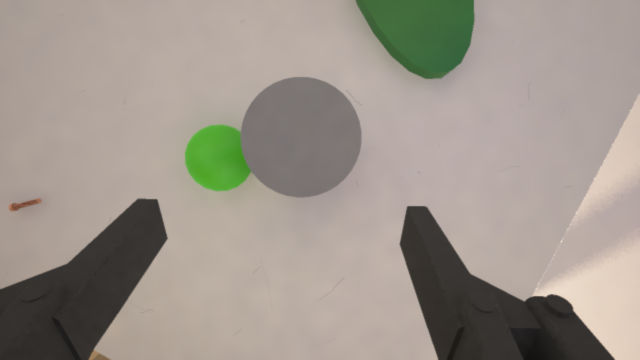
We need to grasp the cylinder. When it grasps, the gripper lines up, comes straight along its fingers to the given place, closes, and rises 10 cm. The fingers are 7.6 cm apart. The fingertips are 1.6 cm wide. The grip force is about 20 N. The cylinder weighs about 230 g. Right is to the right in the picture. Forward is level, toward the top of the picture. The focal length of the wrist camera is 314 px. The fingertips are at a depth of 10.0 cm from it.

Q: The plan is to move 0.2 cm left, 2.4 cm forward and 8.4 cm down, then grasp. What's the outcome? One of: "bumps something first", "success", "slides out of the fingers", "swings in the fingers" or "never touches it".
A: success
